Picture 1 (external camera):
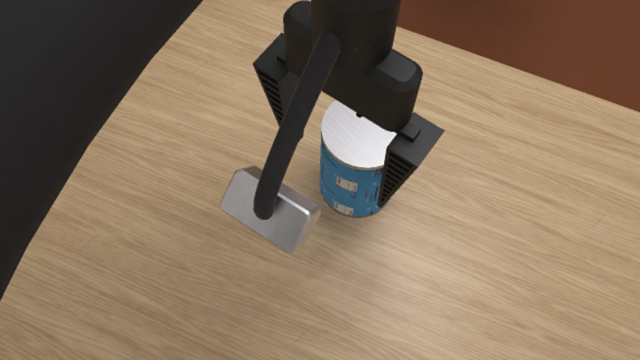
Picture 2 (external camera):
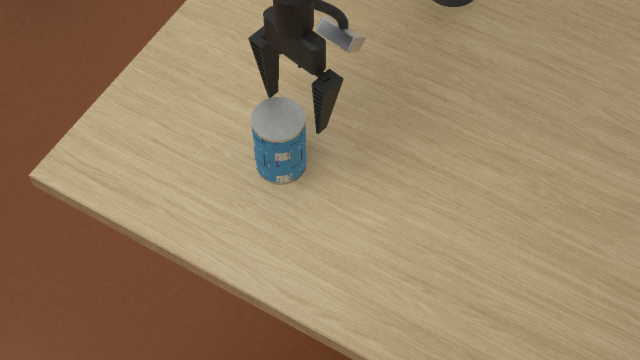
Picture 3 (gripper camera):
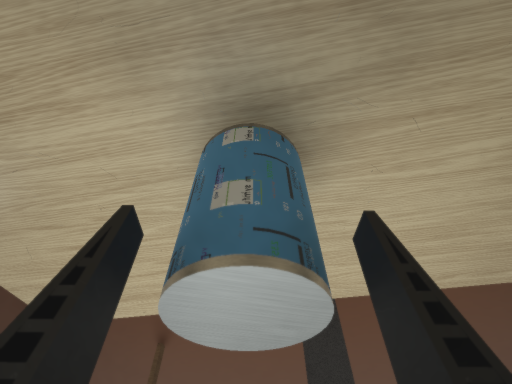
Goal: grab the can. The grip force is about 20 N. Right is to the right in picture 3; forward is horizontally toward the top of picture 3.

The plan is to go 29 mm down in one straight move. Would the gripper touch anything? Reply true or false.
false
